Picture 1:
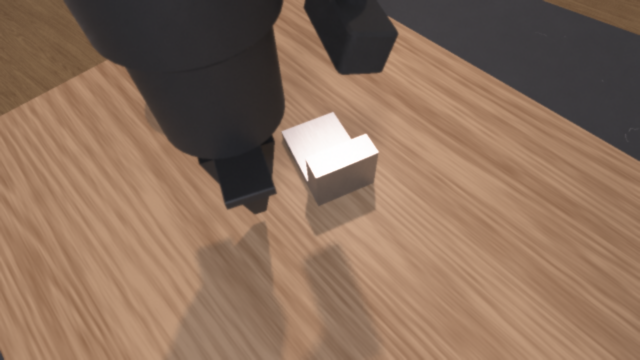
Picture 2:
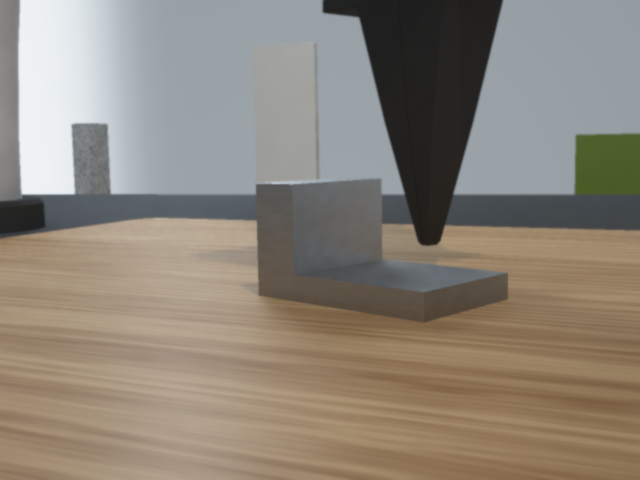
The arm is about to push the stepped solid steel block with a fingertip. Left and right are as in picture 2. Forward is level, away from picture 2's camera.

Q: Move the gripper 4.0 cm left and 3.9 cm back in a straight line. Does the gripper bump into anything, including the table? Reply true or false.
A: true
